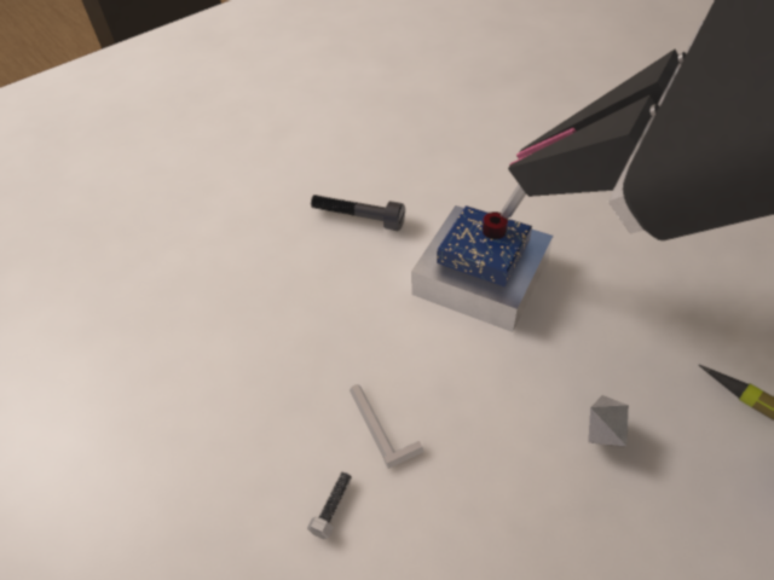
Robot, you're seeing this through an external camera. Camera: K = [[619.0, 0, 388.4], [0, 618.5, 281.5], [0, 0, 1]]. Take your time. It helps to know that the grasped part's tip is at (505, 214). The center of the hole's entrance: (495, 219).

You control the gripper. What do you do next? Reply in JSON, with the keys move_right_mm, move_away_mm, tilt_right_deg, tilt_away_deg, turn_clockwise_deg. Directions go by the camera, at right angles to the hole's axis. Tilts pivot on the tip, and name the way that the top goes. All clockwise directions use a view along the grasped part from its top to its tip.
{"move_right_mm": -4.2, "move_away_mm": -1.4, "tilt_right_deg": -18, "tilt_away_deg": 5, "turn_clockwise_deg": -3}
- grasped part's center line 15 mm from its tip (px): (519, 193)
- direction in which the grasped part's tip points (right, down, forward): [-0.25, 0.52, 0.82]
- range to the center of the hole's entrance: 28.7 cm
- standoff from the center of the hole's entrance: 3 mm
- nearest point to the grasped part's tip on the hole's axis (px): (496, 215)
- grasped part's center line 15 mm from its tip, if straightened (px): (509, 188)
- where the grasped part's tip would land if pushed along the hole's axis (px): (505, 218)
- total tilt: 18.7°
